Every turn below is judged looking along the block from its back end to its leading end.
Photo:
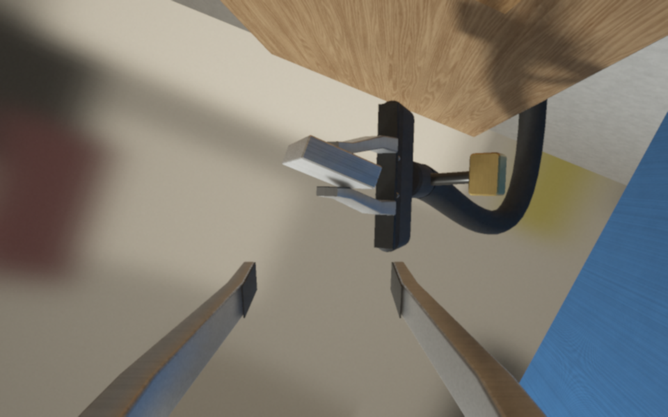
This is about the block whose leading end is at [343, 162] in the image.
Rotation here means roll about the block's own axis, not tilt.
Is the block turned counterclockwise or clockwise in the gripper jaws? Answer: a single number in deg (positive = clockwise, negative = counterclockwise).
-19

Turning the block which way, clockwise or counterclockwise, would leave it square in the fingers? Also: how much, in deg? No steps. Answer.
19 degrees clockwise
